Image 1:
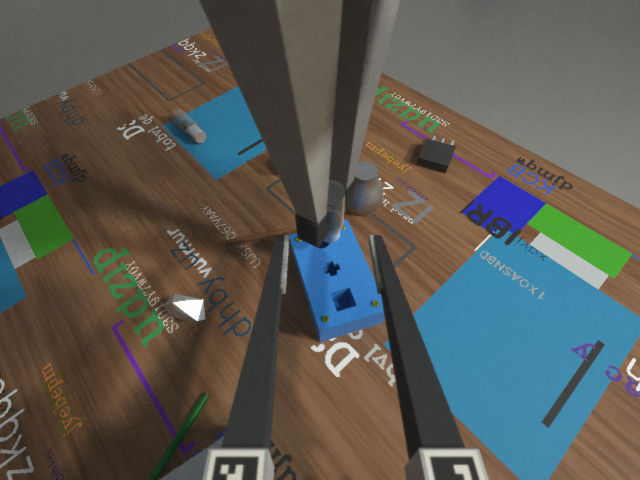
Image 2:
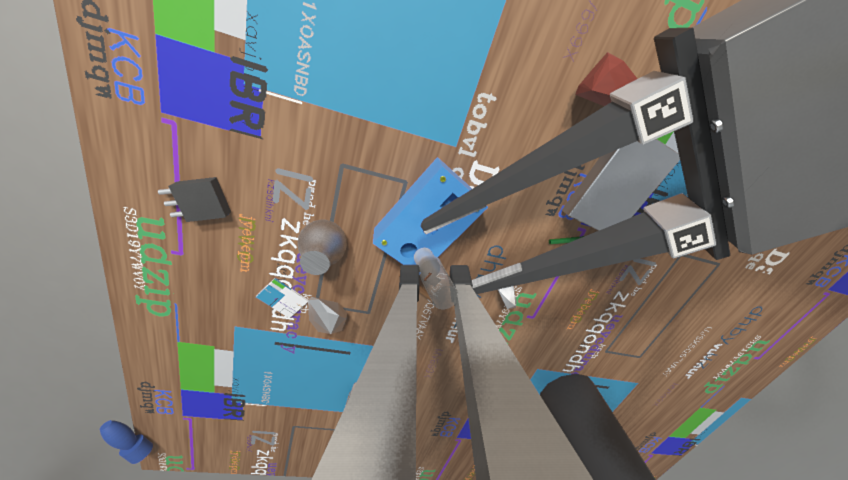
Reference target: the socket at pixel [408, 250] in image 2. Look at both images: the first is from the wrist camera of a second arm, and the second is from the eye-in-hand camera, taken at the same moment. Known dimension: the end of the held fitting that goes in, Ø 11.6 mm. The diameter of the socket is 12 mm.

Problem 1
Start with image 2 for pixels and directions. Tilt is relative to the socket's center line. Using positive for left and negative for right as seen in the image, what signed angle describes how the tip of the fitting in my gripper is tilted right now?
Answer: 9°

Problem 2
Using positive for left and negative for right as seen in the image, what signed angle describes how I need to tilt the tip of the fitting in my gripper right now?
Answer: -9°

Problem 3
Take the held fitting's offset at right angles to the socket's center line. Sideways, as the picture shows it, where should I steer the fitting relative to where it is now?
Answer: Further left

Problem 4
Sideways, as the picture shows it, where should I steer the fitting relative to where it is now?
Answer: Further left

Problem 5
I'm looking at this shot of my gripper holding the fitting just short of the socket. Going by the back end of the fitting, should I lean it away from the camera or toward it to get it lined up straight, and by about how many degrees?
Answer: Away from the camera, 4°

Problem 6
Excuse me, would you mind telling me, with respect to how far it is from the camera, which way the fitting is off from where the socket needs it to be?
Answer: Too near the camera

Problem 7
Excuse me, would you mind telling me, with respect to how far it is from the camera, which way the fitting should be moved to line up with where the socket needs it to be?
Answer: Farther from the camera
